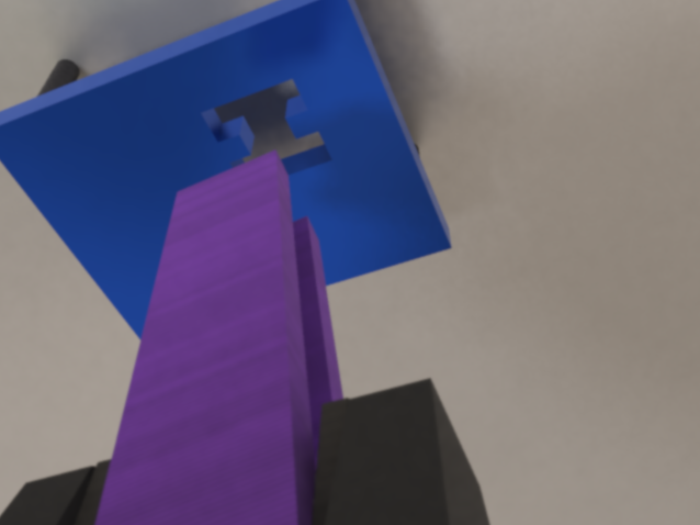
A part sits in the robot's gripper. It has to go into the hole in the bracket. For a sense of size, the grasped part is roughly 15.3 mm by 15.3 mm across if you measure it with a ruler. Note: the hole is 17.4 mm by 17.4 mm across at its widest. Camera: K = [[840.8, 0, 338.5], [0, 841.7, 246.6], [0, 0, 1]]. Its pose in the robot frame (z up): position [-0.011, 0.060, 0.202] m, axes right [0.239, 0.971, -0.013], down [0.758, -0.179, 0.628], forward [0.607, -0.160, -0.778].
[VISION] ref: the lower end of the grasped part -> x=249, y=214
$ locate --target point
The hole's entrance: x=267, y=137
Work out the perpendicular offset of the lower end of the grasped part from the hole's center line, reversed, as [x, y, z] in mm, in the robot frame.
[4.9, -1.1, 0.0]
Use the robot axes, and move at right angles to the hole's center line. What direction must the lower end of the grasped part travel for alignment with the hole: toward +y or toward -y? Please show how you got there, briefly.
Move to the right ≈ 1.0 mm, along [0.42, 0.91, 0.00]
Move away from the viewer ≈ 4.9 mm, along [0.91, -0.42, 0.00]
y: 1.0 × 0.91 + 4.9 × -0.42 = -1.1 mm
So: -y
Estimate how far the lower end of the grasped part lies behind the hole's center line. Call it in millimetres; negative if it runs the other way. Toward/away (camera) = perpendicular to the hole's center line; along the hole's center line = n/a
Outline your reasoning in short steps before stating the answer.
Tip at x=249, y=214, hole at x=267, y=137
Gap along the axis ≈ 29.7 mm
Pushed straight in, it lands at x=265, y=112
Its miss has a component of 24.3 px toward the viewer
Scale that way ≈ 4.95 px/mm
Offset = 24.3 / 4.95 = 4.9 mm
So: -4.9
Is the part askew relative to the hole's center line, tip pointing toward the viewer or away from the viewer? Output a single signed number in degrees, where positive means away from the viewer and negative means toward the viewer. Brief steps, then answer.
If it were straight, the part would be seen about 37° from end-on
It's seen about 22° from end-on
Its rear end leans 37 - 22 = 15° toward the viewer, so its tip points away from the viewer
So: 15
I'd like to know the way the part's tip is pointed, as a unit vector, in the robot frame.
[0.21, -0.15, -0.96]
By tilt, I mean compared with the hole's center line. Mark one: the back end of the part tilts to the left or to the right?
right
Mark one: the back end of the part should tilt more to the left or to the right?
left
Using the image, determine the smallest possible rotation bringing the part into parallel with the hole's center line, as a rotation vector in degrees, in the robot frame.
[9, 12, 0]
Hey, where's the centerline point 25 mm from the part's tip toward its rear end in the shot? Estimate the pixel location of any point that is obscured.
x=247, y=295
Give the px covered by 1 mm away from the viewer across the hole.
4.8
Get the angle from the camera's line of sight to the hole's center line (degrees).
32
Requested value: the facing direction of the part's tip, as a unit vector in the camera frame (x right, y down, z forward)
[-0.09, -0.41, 0.91]
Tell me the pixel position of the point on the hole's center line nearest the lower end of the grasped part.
x=252, y=241
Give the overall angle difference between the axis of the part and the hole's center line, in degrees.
15
